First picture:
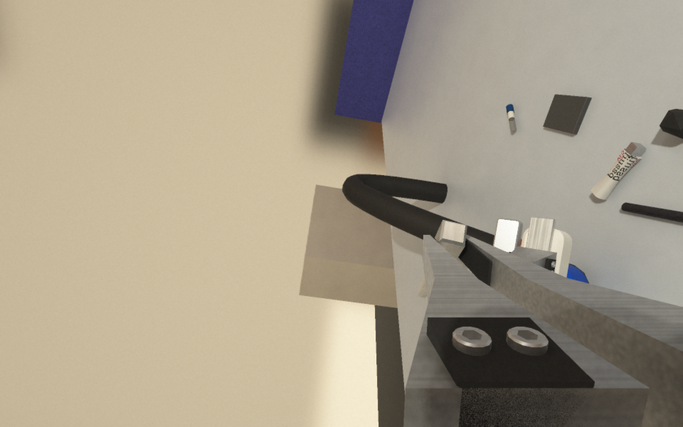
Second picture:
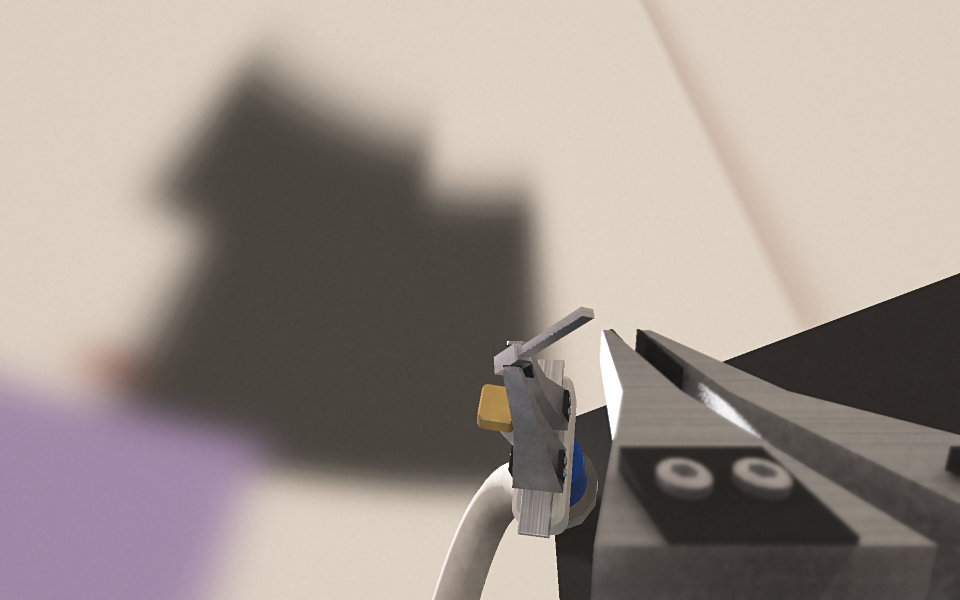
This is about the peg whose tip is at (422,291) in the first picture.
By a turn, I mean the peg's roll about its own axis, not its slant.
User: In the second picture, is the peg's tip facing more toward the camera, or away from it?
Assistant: Toward

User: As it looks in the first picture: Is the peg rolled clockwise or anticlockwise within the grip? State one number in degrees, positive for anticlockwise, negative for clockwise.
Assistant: -15
